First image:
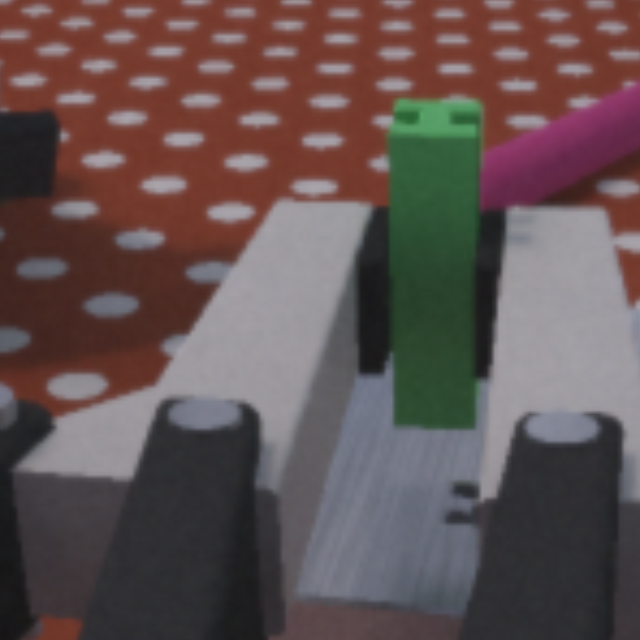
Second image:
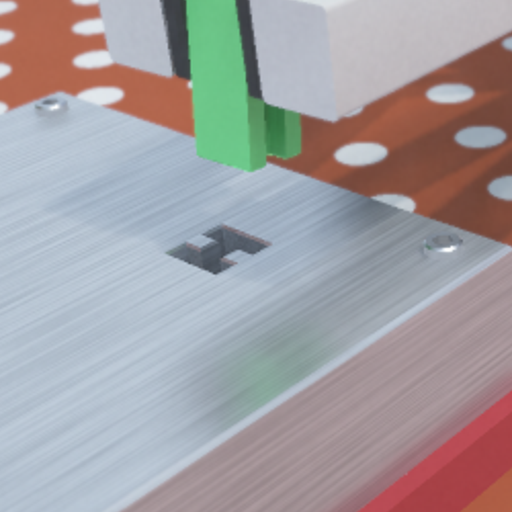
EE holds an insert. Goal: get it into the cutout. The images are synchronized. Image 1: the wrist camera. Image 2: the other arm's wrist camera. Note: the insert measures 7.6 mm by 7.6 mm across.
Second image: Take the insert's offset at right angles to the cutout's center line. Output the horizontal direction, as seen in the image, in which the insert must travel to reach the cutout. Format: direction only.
left
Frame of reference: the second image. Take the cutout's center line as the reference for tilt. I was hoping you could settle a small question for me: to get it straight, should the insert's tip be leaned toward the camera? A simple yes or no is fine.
No
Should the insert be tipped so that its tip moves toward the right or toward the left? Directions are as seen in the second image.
Its tip should move toward the right.
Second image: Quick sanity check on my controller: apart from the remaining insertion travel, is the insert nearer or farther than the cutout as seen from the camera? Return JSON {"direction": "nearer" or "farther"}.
{"direction": "nearer"}
